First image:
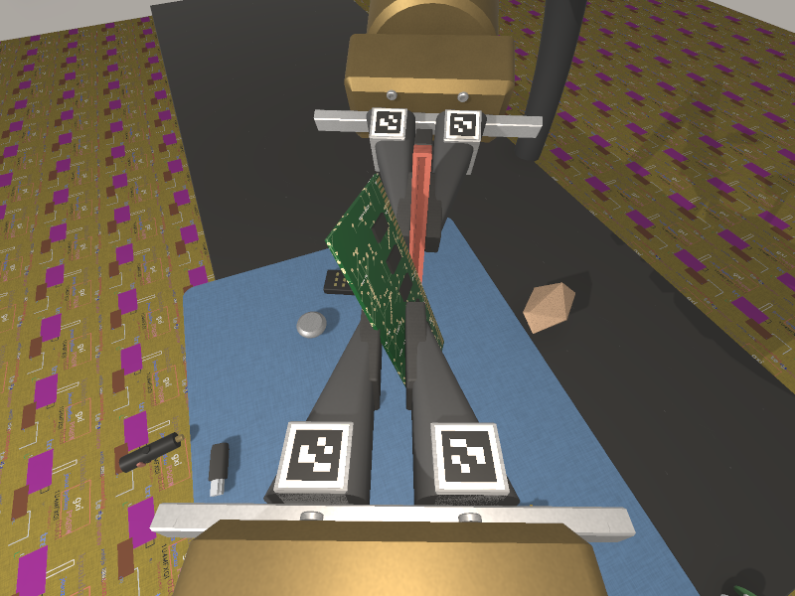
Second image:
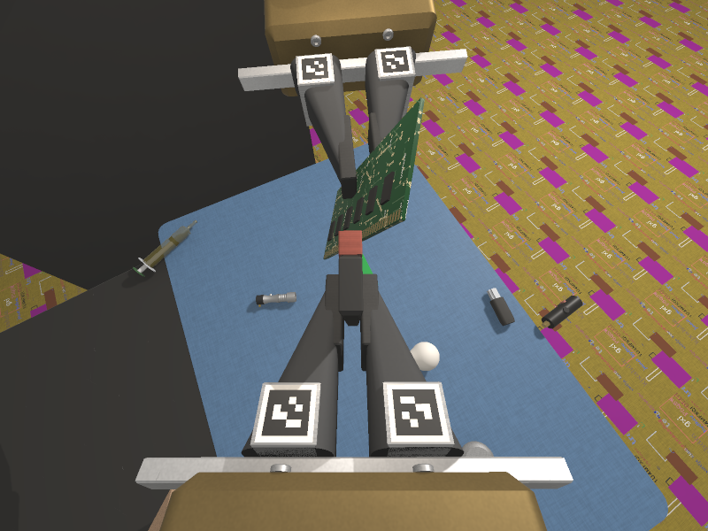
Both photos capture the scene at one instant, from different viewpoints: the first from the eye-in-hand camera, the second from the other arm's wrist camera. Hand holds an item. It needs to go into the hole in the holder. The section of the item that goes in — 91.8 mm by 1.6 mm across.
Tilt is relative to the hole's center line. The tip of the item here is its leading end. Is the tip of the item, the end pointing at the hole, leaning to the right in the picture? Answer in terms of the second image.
No
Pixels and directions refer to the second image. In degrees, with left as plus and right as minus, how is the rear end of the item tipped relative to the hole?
-11°
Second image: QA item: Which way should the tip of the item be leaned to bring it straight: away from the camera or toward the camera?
The tip should be leaned 2° toward the camera.
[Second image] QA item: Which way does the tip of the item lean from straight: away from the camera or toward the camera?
The tip leans 2° away from the camera.
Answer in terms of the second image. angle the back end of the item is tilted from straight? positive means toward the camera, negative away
+2°
